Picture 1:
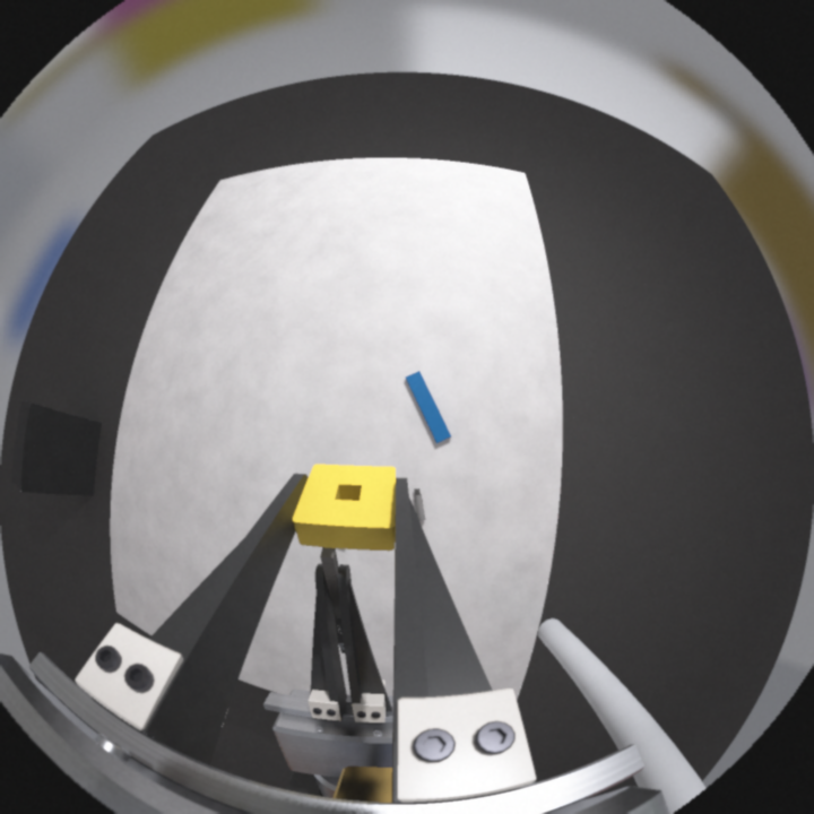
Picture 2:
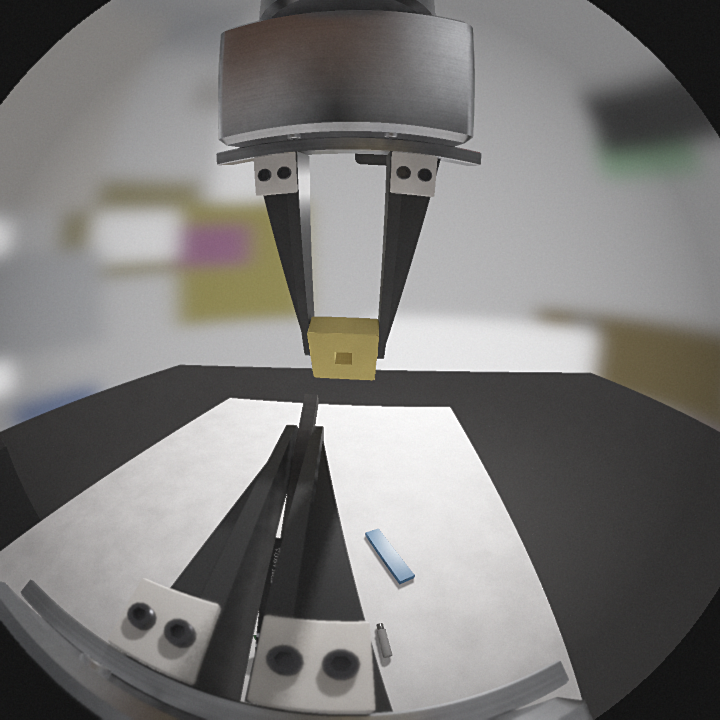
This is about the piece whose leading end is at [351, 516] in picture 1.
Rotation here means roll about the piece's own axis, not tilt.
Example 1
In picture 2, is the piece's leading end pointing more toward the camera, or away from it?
Toward
